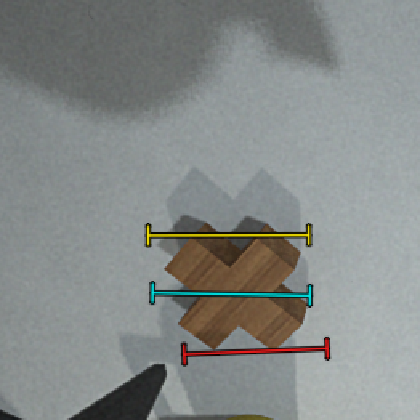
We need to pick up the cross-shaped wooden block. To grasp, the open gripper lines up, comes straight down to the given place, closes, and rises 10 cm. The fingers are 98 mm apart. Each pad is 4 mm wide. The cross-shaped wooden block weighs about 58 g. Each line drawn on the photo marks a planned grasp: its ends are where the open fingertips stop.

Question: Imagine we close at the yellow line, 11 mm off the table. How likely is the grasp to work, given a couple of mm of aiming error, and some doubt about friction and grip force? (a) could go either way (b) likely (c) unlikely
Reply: c
